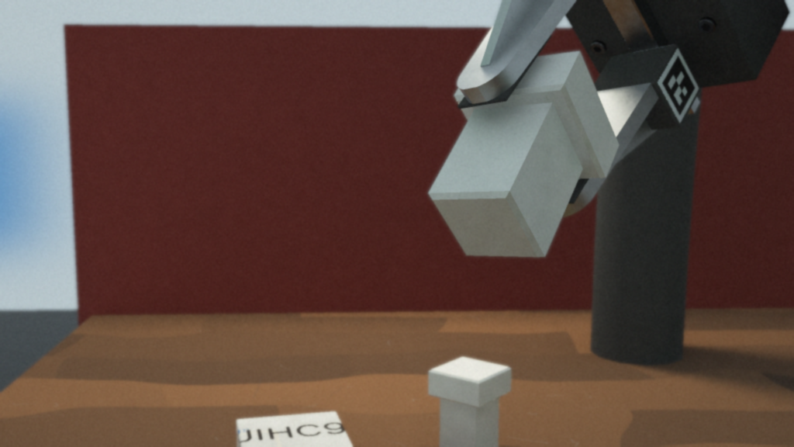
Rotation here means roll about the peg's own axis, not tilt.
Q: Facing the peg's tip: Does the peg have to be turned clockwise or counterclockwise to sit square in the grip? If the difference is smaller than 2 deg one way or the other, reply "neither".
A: counterclockwise
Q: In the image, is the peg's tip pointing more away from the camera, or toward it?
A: toward
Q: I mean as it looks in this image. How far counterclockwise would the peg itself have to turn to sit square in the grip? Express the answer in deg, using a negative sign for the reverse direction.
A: 9
